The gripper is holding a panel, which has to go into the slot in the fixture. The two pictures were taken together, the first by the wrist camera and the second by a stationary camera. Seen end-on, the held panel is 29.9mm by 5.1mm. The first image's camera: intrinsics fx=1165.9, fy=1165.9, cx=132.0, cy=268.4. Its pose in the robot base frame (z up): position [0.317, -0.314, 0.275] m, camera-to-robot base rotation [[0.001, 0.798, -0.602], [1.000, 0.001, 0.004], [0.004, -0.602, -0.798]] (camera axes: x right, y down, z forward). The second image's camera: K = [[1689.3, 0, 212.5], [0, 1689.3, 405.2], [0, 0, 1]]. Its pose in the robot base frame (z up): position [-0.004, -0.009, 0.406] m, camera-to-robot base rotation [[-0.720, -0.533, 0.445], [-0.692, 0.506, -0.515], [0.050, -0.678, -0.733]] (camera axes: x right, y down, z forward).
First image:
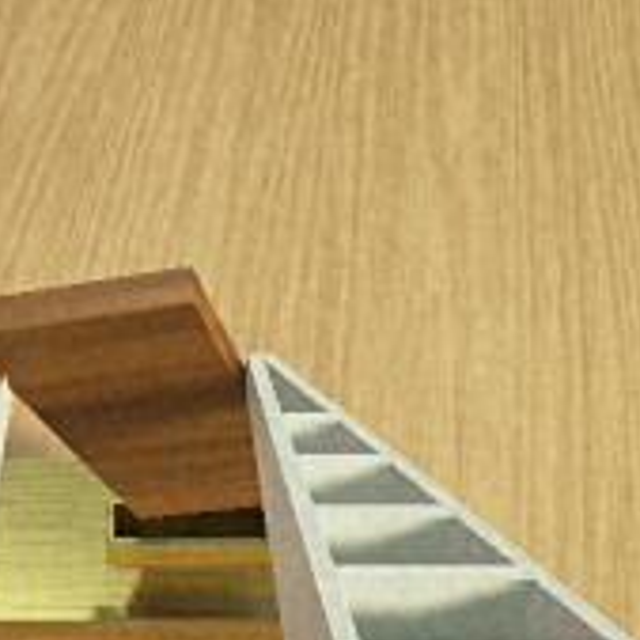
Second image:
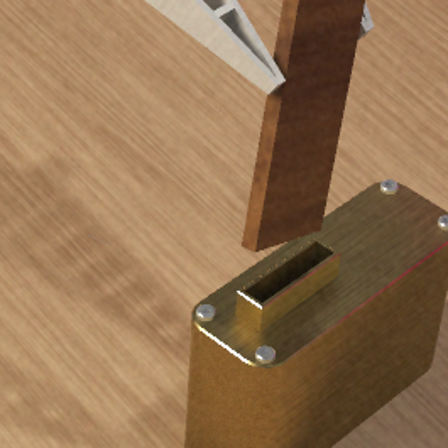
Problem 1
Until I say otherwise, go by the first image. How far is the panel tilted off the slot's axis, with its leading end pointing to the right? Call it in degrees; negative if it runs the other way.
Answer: 15

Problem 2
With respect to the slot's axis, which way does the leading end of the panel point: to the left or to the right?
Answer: right

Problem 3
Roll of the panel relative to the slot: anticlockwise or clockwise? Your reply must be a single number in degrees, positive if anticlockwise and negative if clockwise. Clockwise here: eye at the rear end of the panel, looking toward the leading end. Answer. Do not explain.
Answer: 0

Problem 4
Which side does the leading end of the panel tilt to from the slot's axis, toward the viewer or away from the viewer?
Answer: away

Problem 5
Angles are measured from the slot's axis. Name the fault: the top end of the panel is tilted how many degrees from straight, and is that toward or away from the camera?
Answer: 11 degrees toward the camera
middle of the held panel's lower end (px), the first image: [218, 496]
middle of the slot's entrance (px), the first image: [197, 520]
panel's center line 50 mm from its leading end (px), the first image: [141, 393]
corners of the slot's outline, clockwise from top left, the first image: [114, 503], [279, 503], [282, 537], [113, 537]
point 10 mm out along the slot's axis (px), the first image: [200, 496]
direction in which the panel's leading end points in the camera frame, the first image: [0.28, 0.46, 0.84]
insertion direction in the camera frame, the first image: [0.00, 0.60, 0.80]
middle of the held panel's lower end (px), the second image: [281, 238]
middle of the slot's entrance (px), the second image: [289, 271]
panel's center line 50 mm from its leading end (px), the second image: [312, 72]
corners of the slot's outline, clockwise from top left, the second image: [244, 291], [316, 241], [334, 253], [261, 303]
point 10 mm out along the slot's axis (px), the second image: [292, 246]
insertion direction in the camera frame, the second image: [-0.05, 0.68, 0.73]
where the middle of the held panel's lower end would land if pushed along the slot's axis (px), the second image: [278, 273]
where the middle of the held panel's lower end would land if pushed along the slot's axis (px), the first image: [214, 528]
